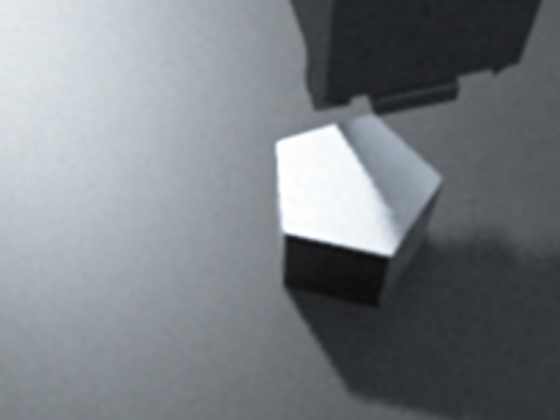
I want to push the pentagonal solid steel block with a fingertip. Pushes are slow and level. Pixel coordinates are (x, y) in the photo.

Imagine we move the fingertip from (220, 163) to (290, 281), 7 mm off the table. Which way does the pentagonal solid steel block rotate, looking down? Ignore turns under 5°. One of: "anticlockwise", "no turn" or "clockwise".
anticlockwise
